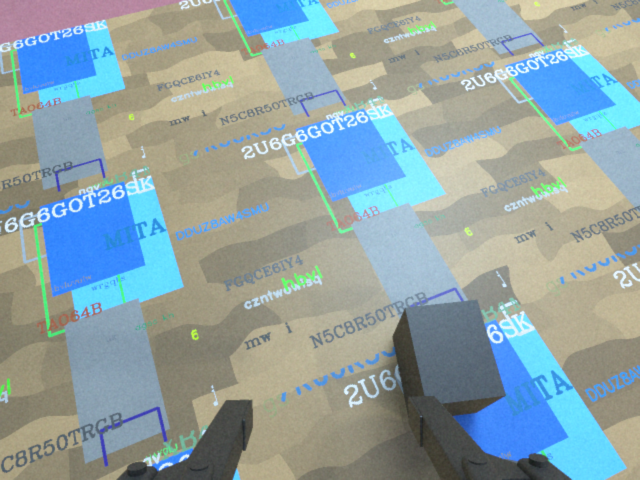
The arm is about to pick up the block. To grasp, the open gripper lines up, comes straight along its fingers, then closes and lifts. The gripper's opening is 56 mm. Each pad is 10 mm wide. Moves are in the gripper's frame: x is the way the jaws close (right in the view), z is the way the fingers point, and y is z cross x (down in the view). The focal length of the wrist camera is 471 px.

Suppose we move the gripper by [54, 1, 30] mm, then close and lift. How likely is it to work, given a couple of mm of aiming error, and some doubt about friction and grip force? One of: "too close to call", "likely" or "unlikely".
too close to call

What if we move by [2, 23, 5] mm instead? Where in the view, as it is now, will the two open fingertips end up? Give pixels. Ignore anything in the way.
[262, 471] and [413, 467]

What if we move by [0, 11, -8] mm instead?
[250, 454] and [413, 450]
